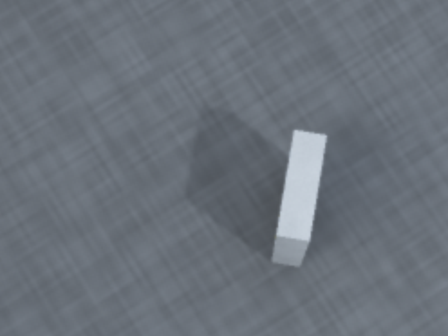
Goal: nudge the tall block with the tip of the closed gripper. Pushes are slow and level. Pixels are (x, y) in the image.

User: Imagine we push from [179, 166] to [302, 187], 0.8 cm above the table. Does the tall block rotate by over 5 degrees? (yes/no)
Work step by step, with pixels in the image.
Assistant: In the image, it goes mostly right.
The center of mass is at [297, 203]. Projected to the push's height, it's at [294, 215].
The push's line passes above the center of mass.
Pushing right, above the center of mass, turns it clockwise.
Answer: yes
